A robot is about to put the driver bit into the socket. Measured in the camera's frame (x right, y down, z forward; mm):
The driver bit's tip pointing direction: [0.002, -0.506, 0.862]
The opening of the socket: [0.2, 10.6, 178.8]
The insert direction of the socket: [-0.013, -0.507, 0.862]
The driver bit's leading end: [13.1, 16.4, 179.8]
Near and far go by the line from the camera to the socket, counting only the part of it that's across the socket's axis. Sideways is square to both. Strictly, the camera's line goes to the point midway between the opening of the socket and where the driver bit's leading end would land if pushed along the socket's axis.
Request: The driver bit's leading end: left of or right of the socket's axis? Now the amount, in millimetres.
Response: 12 mm right
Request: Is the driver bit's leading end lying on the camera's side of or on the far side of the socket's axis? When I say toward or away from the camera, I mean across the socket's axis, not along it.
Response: far side
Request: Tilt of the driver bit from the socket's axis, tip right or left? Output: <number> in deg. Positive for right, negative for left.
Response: 1
